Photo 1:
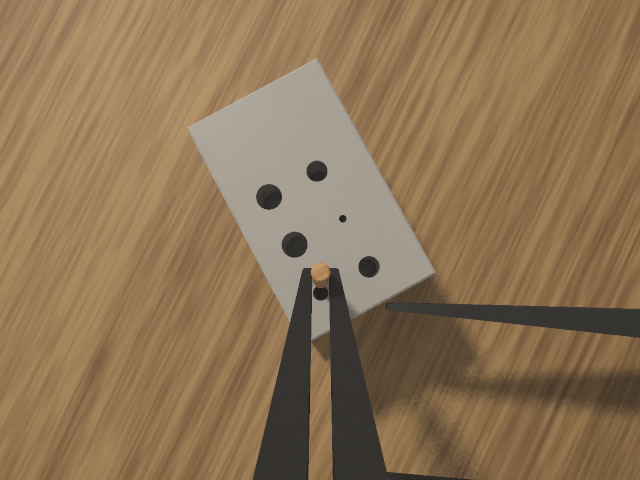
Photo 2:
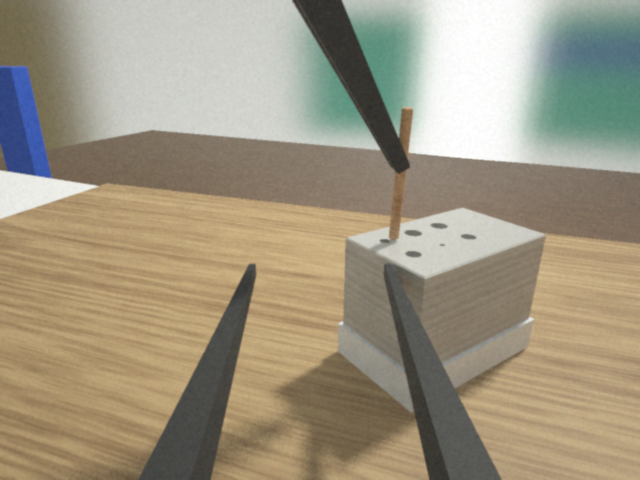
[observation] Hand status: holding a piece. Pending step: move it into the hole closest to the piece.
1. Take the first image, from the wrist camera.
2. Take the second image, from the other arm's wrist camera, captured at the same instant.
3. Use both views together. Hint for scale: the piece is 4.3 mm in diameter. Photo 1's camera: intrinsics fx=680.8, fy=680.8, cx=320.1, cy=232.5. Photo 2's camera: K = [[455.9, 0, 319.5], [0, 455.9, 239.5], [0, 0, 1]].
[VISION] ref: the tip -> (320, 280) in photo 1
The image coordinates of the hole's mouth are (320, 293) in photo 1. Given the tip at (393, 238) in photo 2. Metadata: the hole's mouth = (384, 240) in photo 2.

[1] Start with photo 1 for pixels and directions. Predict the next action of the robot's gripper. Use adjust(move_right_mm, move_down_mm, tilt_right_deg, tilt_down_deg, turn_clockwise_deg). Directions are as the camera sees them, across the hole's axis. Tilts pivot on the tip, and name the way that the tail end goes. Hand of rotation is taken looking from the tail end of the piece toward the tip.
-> adjust(0.0, 3.7, -2, 2, 0)
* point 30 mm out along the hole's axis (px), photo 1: (317, 294)
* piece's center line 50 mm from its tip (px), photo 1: (320, 272)
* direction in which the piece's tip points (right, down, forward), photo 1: [0.00, 0.11, 0.99]
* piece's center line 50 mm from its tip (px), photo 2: (406, 116)
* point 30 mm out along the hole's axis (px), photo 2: (389, 170)
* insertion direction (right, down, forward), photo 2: [-0.01, 0.93, 0.38]
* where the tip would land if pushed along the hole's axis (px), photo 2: (393, 240)
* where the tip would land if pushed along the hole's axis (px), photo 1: (320, 280)
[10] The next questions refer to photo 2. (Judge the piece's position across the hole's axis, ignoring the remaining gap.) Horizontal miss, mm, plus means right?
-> 3.5 mm
